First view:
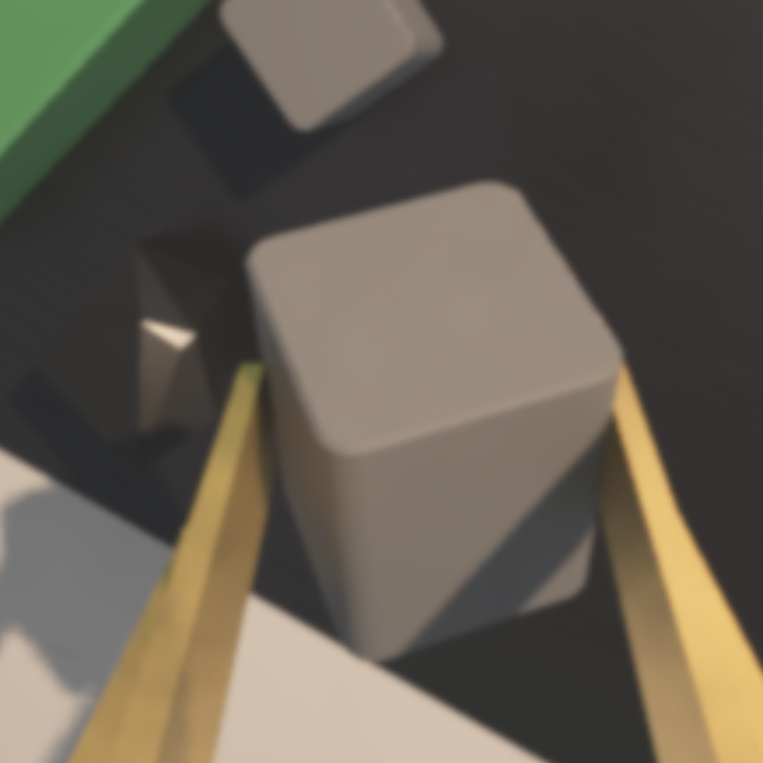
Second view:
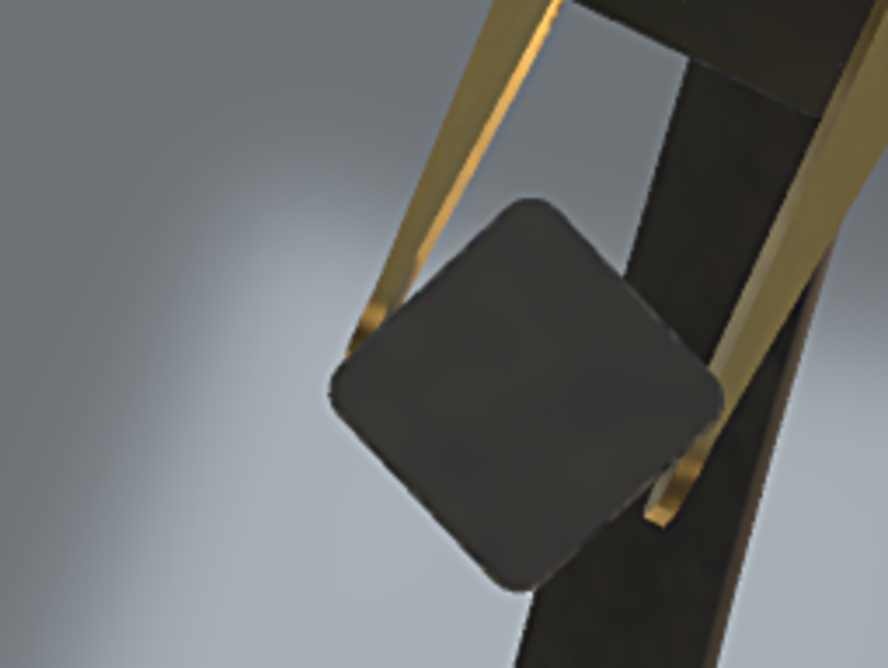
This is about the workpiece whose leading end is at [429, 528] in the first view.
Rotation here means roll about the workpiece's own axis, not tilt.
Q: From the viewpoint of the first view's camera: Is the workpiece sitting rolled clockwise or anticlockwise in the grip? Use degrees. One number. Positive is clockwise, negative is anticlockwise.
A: -20
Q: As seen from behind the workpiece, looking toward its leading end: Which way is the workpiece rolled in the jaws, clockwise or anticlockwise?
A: Anticlockwise
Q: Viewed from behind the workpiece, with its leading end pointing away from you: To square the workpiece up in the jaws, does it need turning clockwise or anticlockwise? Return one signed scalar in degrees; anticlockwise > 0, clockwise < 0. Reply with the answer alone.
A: -20
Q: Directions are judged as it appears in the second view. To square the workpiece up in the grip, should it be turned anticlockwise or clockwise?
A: Anticlockwise
